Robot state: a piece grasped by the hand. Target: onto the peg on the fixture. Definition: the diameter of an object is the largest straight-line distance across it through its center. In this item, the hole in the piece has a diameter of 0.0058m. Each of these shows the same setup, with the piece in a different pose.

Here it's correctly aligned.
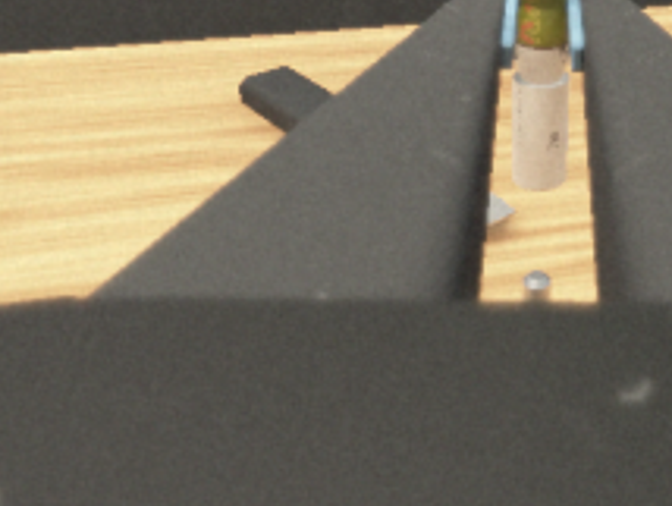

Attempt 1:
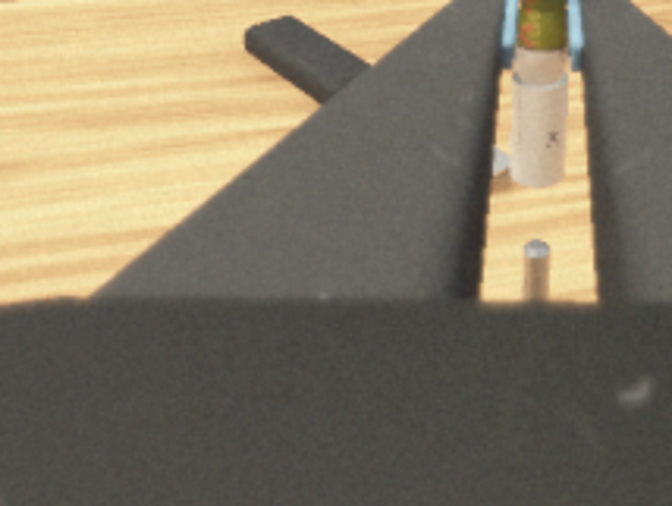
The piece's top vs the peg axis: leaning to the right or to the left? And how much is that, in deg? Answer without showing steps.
0°
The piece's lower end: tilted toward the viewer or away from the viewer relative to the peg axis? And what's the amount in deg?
1° toward
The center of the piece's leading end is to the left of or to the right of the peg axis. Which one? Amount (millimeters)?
0.1 mm left
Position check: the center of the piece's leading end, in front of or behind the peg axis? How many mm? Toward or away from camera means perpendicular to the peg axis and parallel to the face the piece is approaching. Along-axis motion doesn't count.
2.8 mm in front
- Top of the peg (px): (536, 244)

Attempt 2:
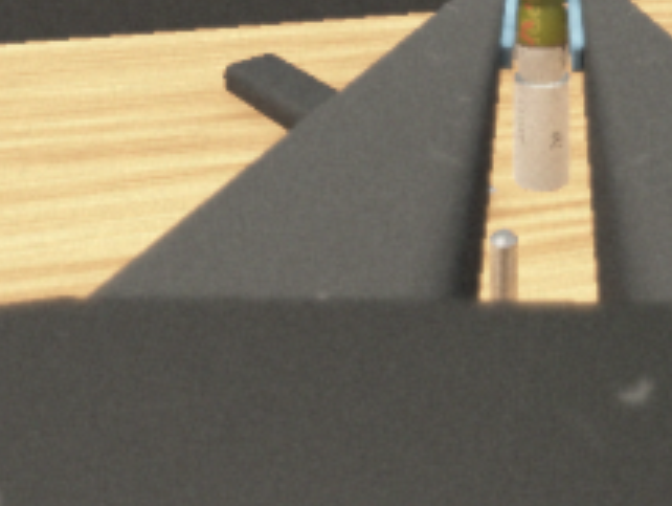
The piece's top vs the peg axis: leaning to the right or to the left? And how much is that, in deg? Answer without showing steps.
1° left
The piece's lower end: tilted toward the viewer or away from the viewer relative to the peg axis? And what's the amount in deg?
1° toward
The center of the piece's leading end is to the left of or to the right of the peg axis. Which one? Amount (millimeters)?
6.9 mm right
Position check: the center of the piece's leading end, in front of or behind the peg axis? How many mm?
1.5 mm in front
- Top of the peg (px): (503, 233)

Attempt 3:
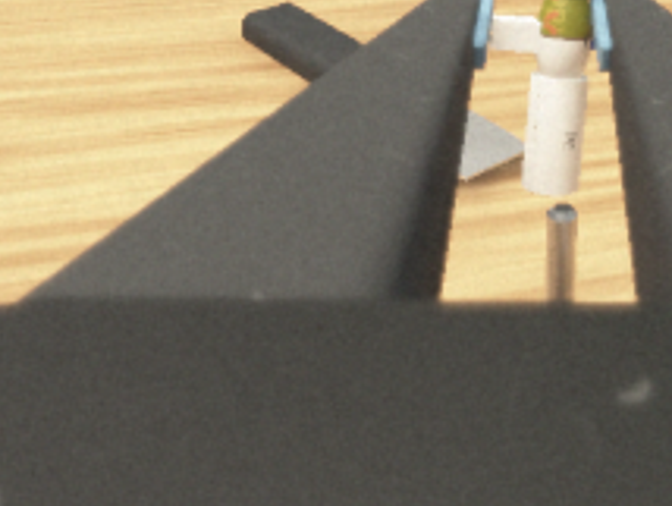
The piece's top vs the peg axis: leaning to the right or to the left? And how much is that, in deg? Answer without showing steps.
4° right
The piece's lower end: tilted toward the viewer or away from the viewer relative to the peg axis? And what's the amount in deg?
15° toward
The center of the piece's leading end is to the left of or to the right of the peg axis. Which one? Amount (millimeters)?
2.2 mm left
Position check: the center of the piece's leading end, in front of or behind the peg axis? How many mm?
1.5 mm behind
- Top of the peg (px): (562, 207)

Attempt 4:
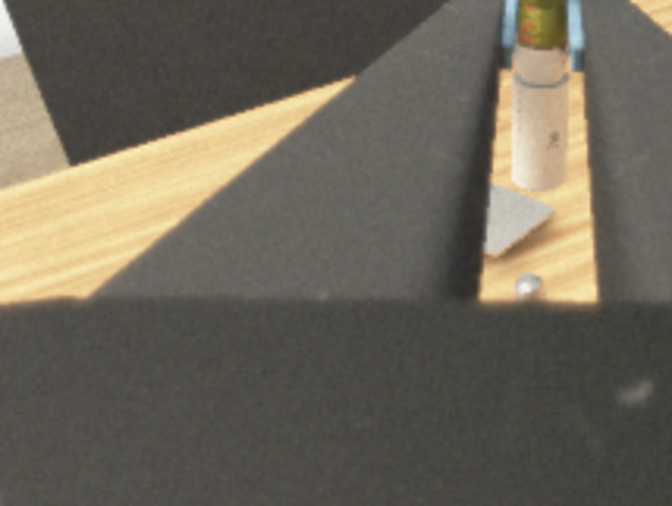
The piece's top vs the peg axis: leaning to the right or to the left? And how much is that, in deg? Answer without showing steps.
15° right
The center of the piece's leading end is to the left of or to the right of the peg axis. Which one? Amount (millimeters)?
7.0 mm right
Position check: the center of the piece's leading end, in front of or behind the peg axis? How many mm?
4.7 mm behind
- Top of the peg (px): (525, 277)

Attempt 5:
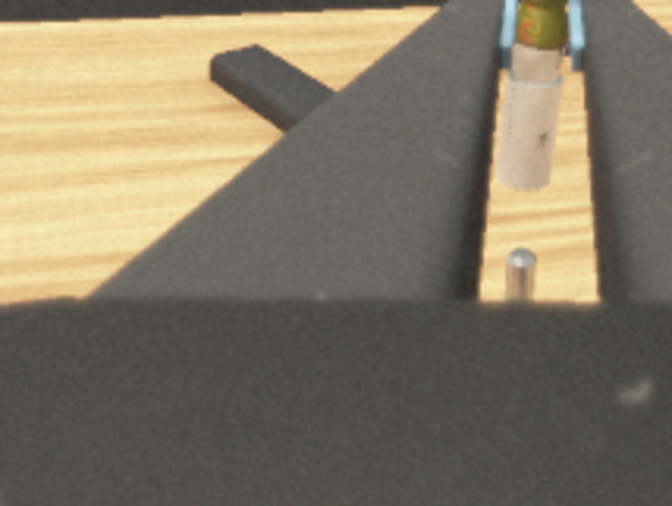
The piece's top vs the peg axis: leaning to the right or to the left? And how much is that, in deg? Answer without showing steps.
3° right
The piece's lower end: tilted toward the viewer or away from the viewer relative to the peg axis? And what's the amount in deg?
0°
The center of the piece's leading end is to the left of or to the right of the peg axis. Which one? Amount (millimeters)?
0.6 mm left
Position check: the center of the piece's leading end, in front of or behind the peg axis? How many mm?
4.8 mm behind
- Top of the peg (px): (522, 252)

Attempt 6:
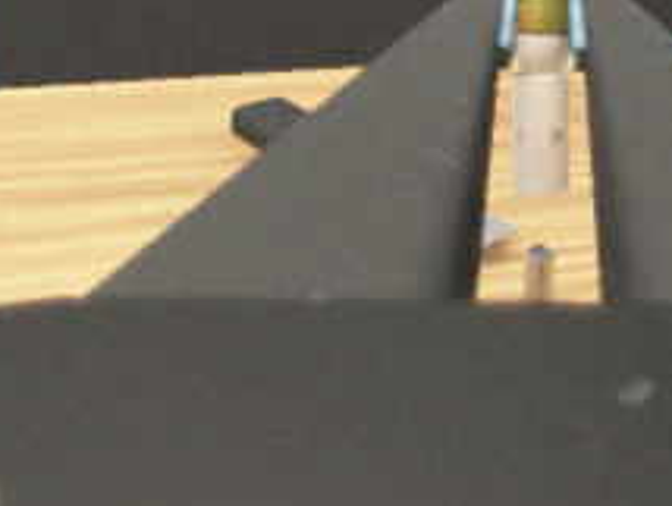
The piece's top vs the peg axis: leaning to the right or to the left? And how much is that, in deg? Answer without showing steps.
0°
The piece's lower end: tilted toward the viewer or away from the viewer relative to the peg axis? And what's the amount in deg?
11° toward
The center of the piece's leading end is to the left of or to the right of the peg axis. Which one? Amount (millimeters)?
0.0 mm
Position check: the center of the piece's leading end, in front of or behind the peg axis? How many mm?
1.7 mm in front
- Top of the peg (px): (539, 248)

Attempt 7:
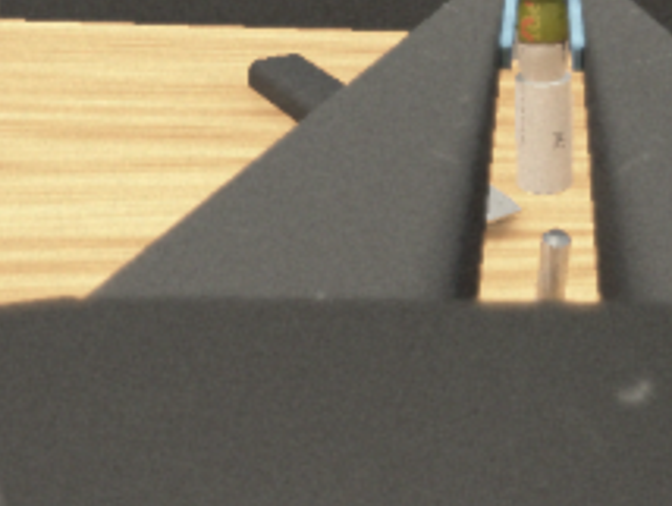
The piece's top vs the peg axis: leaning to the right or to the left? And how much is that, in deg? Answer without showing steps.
7° left
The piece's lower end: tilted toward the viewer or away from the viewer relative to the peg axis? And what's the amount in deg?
1° toward
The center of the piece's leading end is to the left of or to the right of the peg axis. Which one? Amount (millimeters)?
3.2 mm left
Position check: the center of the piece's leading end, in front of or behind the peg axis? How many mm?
1.8 mm behind
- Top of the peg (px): (557, 232)
